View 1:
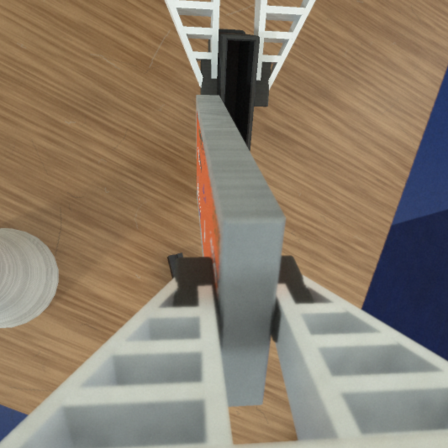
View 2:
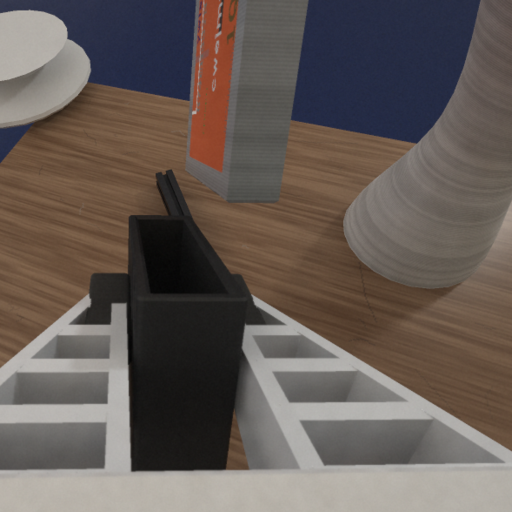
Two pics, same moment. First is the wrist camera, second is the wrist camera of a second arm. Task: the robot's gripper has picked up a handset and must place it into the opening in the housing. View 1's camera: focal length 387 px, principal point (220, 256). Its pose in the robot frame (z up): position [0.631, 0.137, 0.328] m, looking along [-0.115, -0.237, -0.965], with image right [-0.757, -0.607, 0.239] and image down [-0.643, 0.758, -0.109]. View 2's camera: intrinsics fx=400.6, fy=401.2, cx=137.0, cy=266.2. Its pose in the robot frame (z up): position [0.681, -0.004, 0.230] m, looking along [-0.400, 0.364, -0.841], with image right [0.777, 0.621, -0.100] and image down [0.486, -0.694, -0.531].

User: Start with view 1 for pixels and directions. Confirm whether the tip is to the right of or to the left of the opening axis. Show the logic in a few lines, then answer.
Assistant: Tip at (207, 146), opening at (237, 98)
Gap along the axis ≈ 9.0 mm
Pushed straight in, it lands at (206, 141)
Its miss has a component of 31.4 px left
Scale that way ≈ 2.08 px/mm
Offset = 31.4 / 2.08 = 15.1 mm
Answer: left

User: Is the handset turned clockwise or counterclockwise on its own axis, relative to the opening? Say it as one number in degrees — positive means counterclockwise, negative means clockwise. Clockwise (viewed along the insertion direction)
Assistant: 1

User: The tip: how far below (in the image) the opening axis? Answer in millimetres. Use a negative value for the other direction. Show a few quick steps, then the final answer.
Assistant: Tip at (207, 146), opening at (237, 98)
Gap along the axis ≈ 9.0 mm
Pushed straight in, it lands at (206, 141)
Its miss has a component of 42.4 px toward the bottom of the picture
Scale that way ≈ 2.17 px/mm
Offset = 42.4 / 2.17 = 19.5 mm
Answer: 19.5
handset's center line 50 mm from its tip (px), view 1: (215, 183)
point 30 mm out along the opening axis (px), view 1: (246, 110)
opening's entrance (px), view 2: (171, 244)
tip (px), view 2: (221, 184)
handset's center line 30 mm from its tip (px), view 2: (235, 45)
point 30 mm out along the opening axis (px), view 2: (181, 80)
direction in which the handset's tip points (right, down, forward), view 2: [-0.02, 0.94, 0.35]
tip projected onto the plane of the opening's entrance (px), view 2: (218, 220)

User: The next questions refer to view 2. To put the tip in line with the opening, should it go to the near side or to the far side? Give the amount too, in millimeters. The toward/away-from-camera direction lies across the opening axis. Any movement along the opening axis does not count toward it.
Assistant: near side, 22.7 mm

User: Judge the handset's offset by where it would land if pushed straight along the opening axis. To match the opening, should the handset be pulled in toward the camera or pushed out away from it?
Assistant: Pulled in

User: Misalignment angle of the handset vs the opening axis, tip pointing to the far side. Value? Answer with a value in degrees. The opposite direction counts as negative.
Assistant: 0
